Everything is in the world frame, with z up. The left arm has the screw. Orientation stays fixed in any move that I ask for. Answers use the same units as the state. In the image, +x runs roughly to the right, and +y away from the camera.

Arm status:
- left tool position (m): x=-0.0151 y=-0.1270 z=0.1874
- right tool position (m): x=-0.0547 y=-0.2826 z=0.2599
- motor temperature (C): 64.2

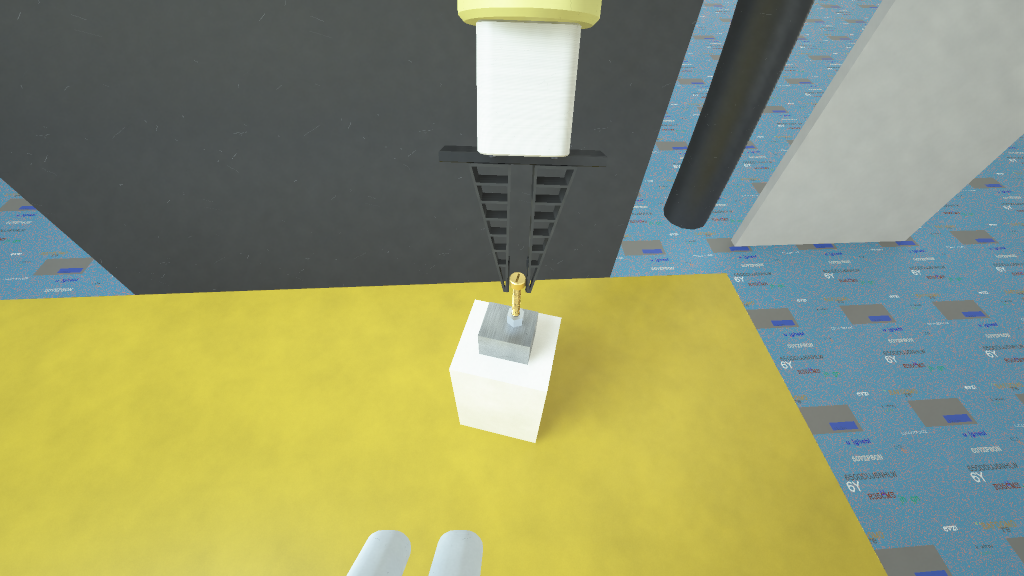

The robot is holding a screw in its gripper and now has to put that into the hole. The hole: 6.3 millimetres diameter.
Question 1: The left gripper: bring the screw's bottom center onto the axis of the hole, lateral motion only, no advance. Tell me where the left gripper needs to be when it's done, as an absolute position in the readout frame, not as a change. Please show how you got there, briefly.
Now at x=-0.0151 y=-0.1270 z=0.1874
Move by x=0.0003 y=0.0008 z=0.0000
x: -0.0151 + 0.0003 = -0.0148
y: -0.1270 + 0.0008 = -0.1262
z: 0.1874 + 0.0000 = 0.1874
So: x=-0.0148 y=-0.1262 z=0.1874
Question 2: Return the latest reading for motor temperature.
64.2 C
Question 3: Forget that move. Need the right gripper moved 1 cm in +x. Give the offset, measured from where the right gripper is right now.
x=0.0100 y=0.0000 z=0.0000
